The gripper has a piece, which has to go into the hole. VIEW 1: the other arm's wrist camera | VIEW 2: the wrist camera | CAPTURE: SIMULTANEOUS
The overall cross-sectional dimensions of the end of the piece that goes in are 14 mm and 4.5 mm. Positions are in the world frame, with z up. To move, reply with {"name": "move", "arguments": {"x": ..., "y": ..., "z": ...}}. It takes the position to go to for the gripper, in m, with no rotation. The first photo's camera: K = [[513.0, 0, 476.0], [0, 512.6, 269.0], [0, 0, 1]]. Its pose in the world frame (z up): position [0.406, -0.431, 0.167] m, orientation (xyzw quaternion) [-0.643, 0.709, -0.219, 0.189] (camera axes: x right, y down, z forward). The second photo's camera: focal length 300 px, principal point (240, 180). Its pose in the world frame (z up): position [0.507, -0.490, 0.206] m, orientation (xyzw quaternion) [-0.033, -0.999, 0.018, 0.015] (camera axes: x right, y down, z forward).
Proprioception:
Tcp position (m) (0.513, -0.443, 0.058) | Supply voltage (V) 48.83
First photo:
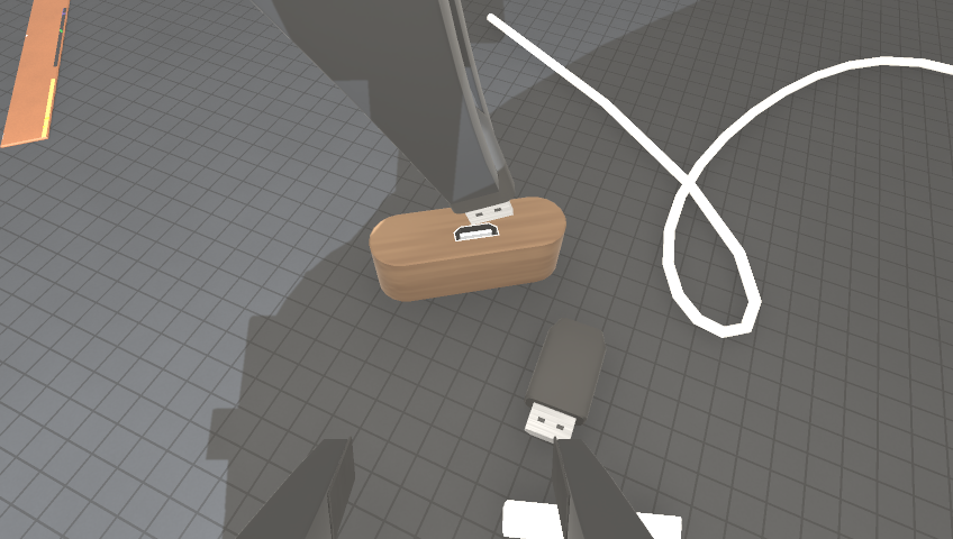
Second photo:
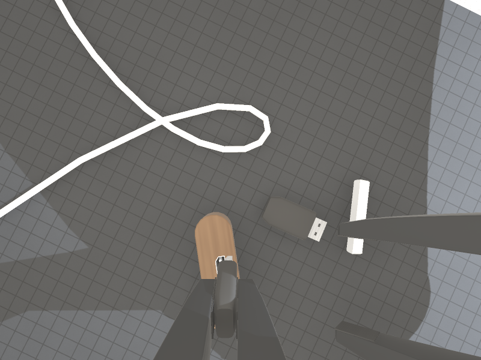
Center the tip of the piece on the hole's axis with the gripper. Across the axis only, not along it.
{"name": "move", "arguments": {"x": 0.518, "y": -0.438, "z": 0.058}}
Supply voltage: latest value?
48.83 V
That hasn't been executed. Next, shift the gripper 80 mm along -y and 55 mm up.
{"name": "move", "arguments": {"x": 0.513, "y": -0.523, "z": 0.113}}
